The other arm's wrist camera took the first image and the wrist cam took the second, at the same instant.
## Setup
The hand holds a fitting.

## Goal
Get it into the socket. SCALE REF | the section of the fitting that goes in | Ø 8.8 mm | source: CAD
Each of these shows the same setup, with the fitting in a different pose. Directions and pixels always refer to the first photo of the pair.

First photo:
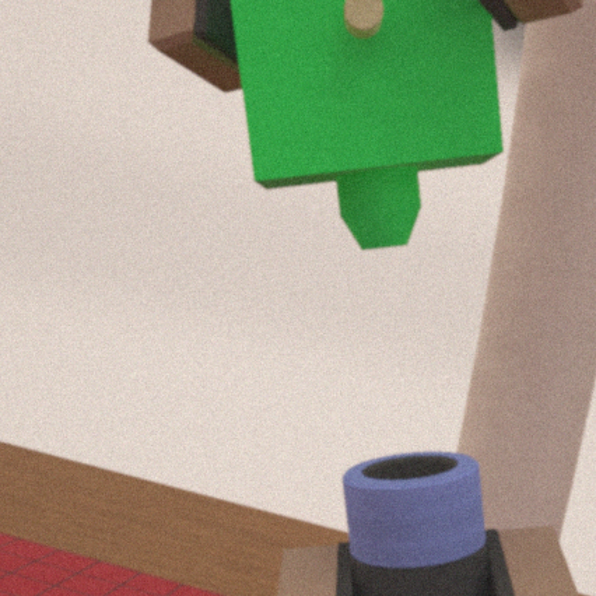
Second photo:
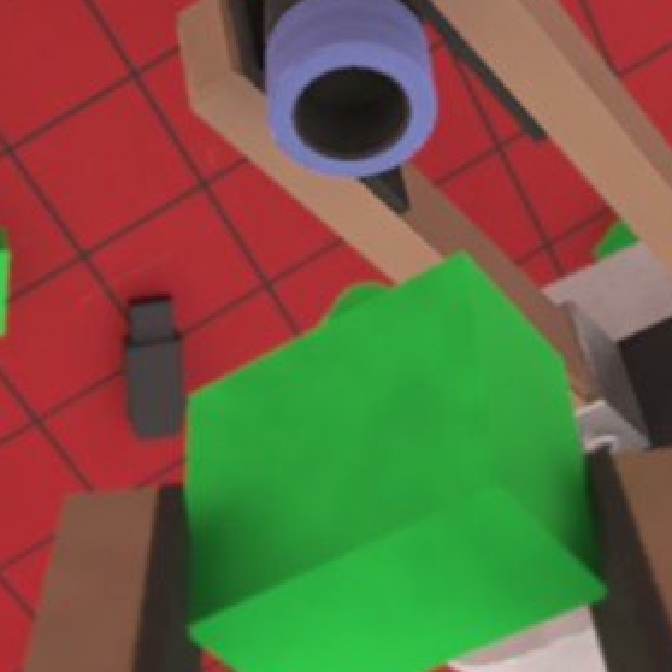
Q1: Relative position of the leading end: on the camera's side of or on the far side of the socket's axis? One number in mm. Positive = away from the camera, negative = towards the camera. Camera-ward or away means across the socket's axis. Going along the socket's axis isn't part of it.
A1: -0.4

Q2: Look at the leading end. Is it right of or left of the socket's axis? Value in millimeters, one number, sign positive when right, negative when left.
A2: -0.2
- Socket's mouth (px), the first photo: [409, 467]

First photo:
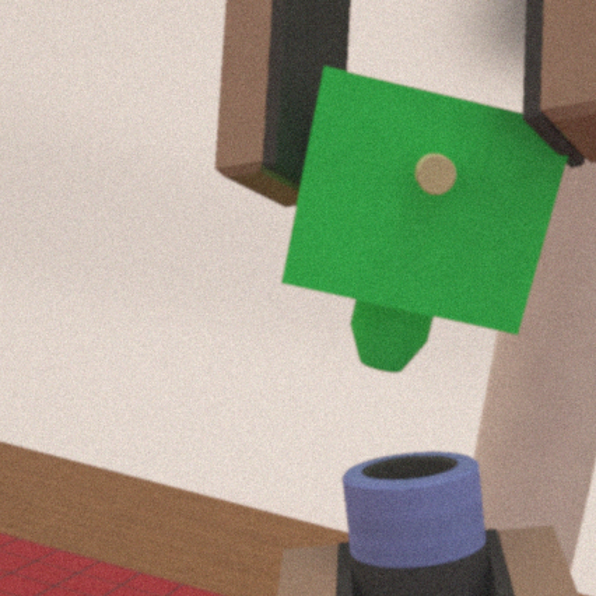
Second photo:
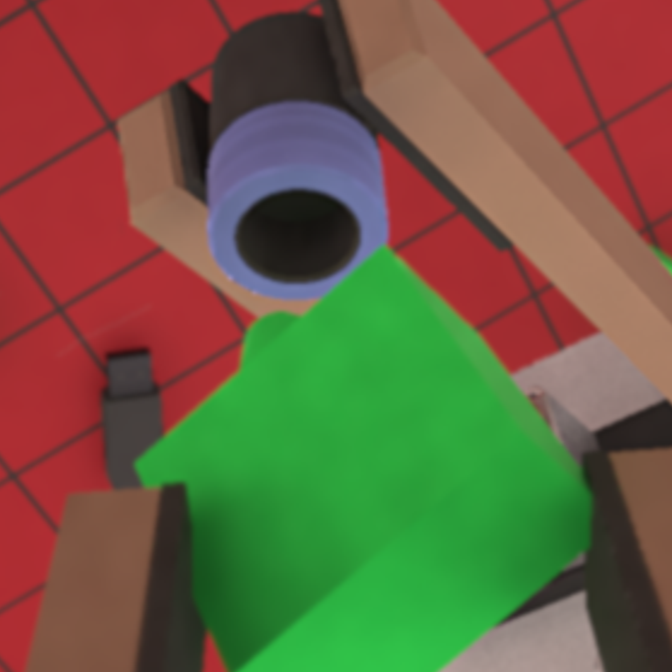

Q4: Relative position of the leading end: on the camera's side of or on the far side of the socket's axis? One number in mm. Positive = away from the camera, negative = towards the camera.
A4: 1.1

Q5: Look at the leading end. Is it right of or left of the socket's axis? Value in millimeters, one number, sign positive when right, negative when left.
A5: -2.0
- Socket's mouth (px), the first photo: [409, 467]

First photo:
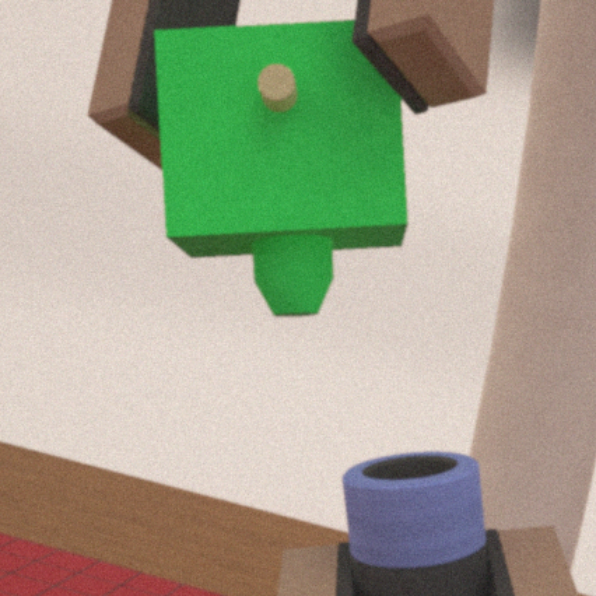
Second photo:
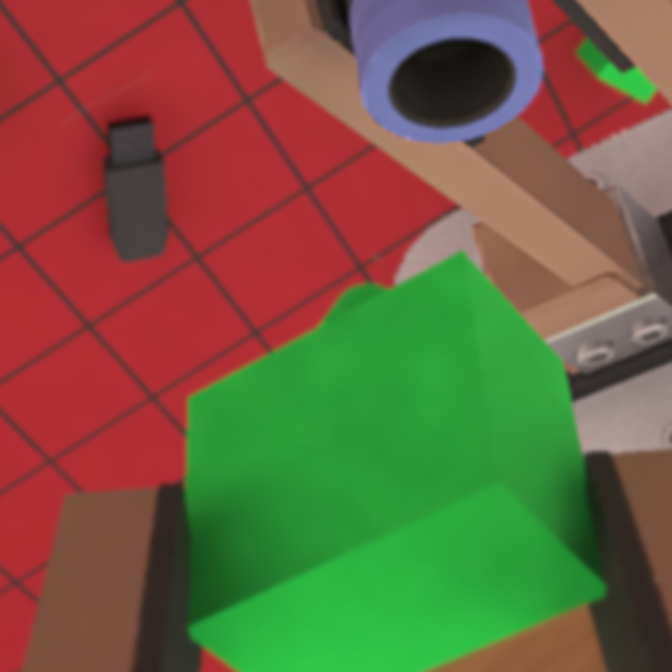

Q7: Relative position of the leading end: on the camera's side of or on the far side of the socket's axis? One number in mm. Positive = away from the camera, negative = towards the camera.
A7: 0.7

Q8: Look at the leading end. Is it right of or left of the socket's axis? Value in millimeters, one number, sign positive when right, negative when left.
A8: -10.6
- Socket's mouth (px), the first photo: [409, 467]

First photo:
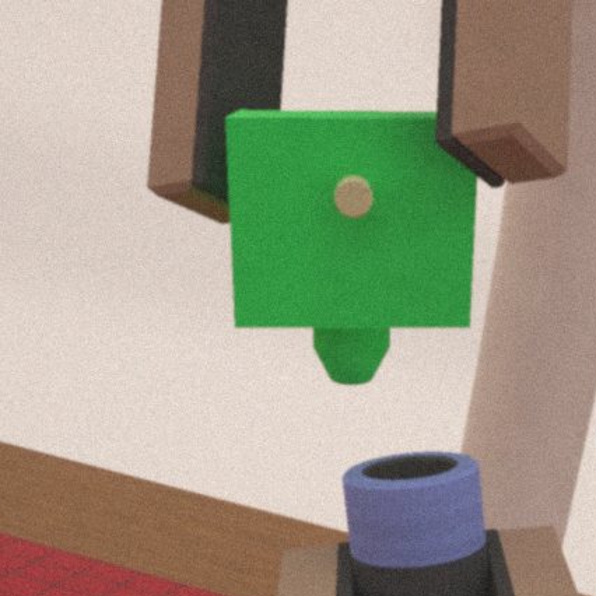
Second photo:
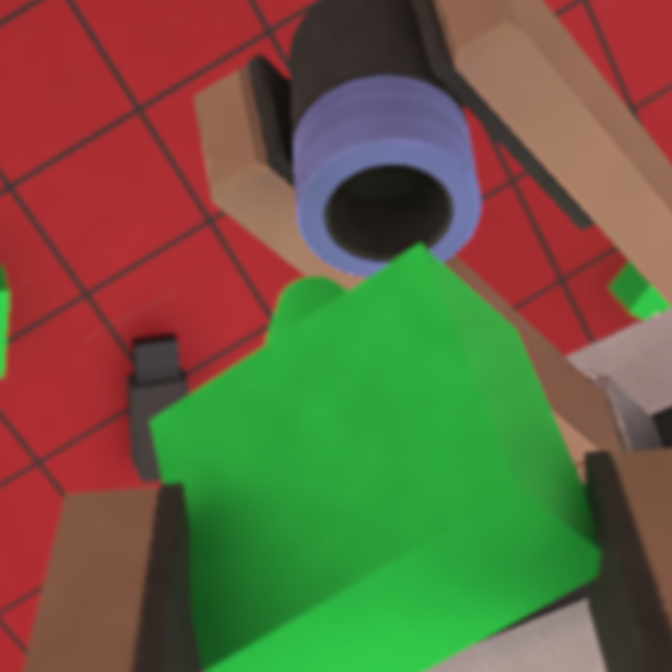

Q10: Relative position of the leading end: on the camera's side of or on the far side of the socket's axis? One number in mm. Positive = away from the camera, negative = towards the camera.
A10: 4.3

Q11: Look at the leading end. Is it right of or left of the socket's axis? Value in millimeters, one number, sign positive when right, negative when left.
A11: -5.5
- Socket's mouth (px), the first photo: [409, 467]

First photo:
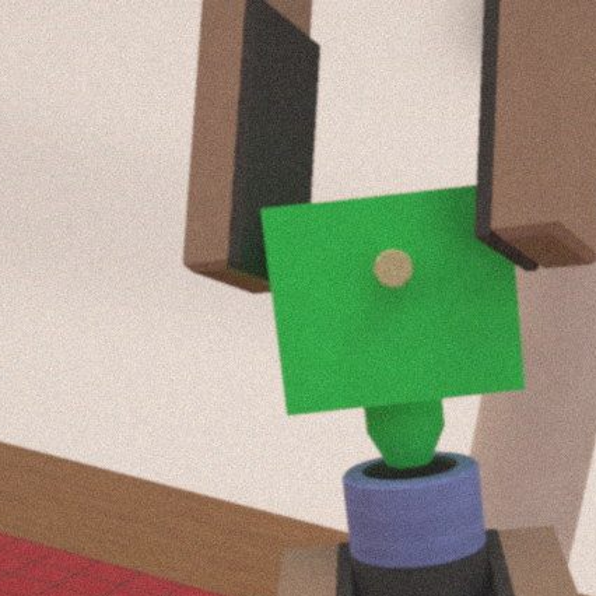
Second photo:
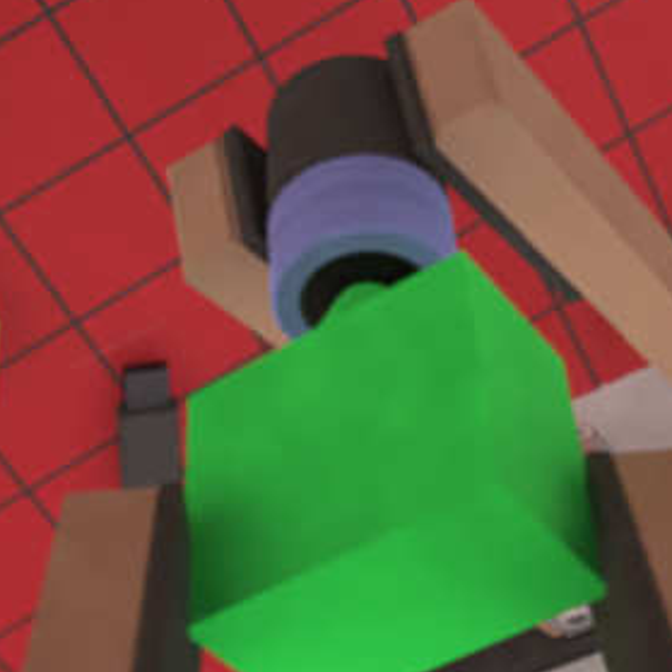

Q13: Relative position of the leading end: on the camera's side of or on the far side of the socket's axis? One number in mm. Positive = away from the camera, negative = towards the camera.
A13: 0.0

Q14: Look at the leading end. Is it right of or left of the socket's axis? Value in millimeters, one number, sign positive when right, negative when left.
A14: 0.0
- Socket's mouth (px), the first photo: [409, 467]

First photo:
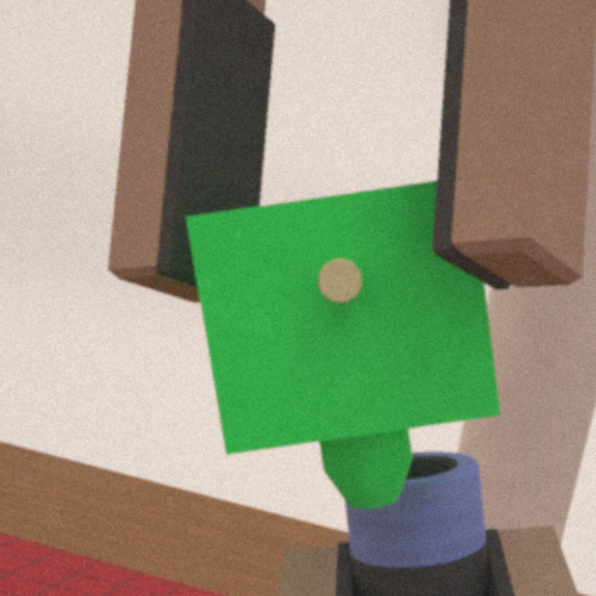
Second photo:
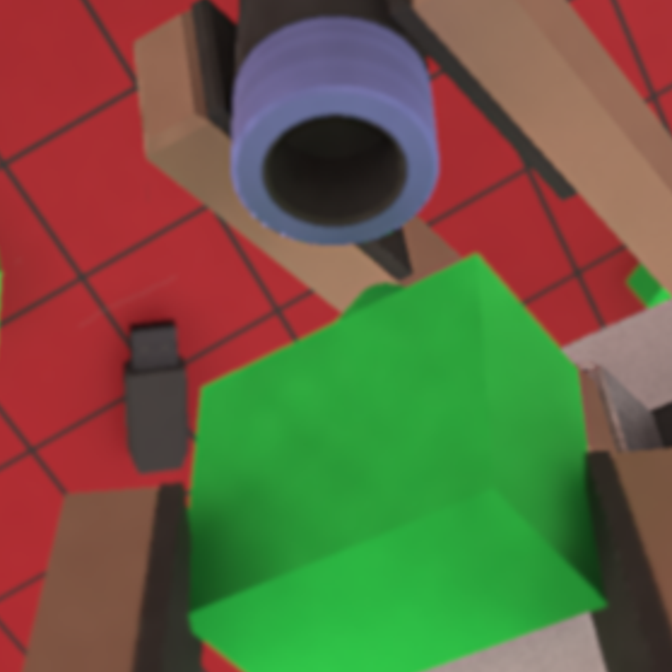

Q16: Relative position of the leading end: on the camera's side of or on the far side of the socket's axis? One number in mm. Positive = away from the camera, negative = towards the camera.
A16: -13.4

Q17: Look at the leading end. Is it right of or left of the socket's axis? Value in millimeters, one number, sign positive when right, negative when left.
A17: -4.1
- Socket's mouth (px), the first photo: [409, 467]
